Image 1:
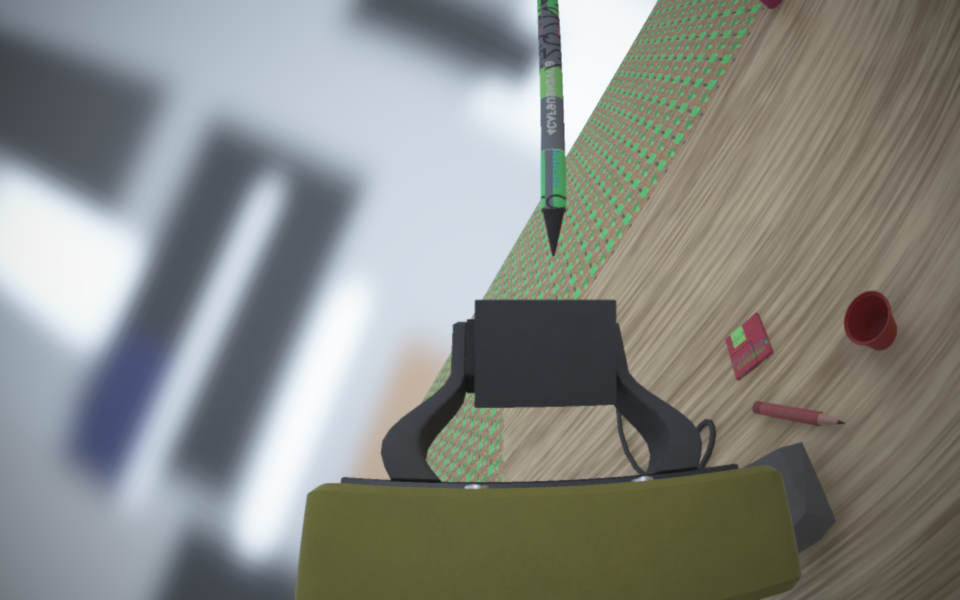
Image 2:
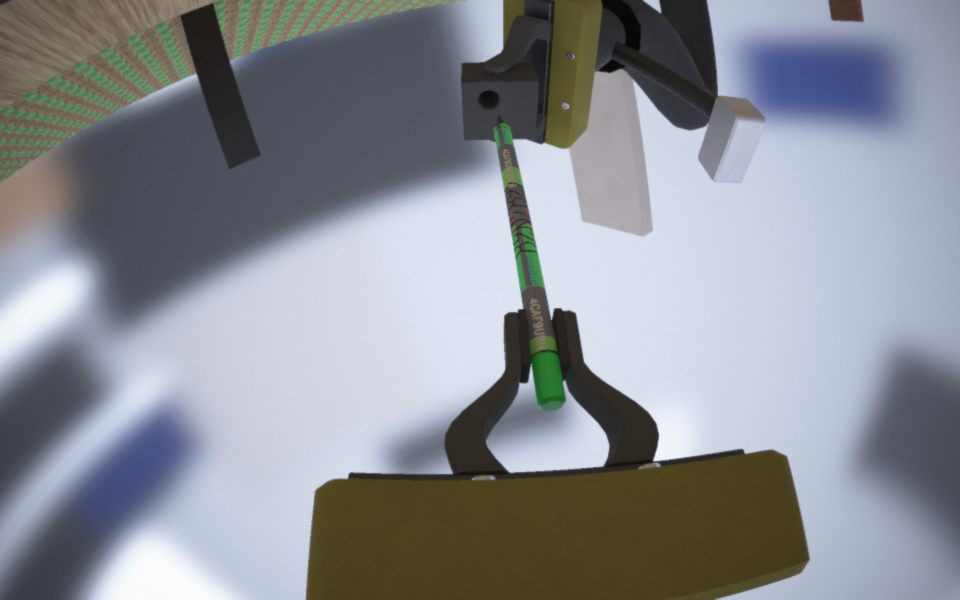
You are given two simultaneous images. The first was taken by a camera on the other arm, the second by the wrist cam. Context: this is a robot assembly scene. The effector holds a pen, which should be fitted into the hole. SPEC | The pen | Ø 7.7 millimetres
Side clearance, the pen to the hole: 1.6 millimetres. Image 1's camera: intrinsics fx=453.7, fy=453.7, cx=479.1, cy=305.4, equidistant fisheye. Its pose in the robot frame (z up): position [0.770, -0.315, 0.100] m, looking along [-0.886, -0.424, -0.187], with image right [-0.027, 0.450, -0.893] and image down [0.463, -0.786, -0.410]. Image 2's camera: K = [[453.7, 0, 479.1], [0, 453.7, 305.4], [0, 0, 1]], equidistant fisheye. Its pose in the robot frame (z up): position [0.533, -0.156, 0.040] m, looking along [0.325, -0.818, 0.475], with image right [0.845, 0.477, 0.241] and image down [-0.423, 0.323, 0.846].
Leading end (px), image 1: [553, 256]

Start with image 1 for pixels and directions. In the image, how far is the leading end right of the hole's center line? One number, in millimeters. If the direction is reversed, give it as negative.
-1

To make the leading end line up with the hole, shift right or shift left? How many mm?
1 mm right
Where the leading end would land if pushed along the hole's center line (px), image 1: [554, 304]
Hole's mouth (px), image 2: [489, 100]
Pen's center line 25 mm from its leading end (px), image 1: [553, 174]

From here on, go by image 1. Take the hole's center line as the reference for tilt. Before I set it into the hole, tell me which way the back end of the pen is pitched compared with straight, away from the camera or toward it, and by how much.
Toward the camera by 2°
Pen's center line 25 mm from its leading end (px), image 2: [504, 142]
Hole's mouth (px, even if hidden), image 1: [557, 305]

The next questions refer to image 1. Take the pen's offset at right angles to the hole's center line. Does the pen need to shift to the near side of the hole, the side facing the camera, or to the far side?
far

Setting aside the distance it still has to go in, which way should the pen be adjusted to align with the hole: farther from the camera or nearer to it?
Farther
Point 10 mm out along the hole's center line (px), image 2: [489, 109]

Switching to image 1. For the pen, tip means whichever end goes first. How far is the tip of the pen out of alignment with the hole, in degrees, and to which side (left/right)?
2 degrees, left

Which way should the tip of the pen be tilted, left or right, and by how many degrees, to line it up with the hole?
Right, 2 degrees
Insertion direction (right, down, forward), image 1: [0.00, 1.00, -0.06]
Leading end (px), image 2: [499, 116]
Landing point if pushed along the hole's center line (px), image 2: [497, 103]
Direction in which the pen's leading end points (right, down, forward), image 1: [-0.02, 1.00, -0.02]
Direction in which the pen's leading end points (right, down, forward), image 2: [-0.06, -0.78, 0.62]
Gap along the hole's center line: 14 mm

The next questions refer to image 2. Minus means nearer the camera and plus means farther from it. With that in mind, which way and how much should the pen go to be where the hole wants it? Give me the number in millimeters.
-2 mm

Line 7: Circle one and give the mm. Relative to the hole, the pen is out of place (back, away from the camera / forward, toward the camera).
Back, away from the camera, 2 mm

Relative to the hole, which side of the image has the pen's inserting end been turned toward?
Left

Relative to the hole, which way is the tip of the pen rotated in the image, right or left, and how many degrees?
Left, 3 degrees
